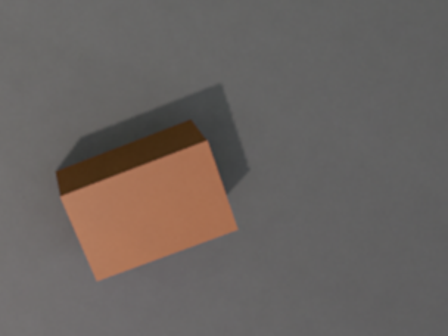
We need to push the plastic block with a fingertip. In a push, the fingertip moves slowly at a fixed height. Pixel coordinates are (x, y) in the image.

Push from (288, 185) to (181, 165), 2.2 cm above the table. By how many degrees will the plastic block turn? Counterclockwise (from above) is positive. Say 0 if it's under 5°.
20
